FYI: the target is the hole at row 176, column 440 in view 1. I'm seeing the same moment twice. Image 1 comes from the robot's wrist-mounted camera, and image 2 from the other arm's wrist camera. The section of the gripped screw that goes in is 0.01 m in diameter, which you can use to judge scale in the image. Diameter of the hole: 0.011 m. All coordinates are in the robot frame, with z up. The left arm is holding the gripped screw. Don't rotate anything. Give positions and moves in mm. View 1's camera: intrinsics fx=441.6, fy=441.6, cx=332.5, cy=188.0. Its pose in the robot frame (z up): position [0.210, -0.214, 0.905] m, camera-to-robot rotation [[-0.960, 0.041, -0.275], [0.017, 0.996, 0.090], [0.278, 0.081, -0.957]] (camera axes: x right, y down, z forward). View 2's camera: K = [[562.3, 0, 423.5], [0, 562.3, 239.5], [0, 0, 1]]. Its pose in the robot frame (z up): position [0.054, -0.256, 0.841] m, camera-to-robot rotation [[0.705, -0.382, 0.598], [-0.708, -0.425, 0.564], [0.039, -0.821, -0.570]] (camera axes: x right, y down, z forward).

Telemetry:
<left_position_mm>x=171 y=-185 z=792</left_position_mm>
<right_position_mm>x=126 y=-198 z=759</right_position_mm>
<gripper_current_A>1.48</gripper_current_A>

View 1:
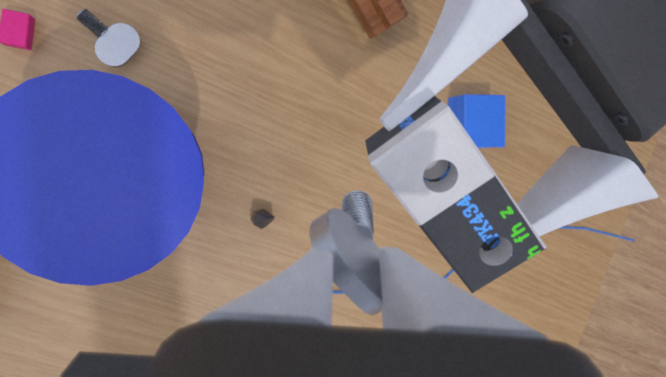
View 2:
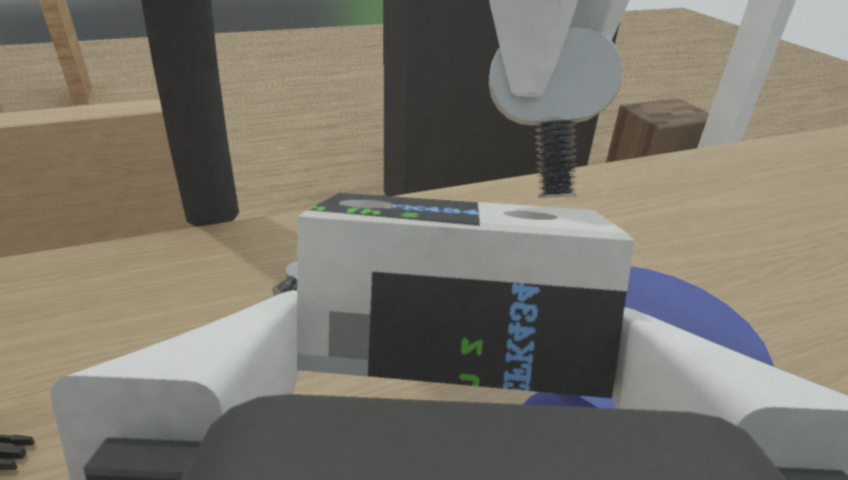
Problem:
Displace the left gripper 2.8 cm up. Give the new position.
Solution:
x=171 y=-185 z=820

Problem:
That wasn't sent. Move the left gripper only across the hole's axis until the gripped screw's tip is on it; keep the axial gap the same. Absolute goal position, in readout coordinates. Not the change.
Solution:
x=147 y=-193 z=802
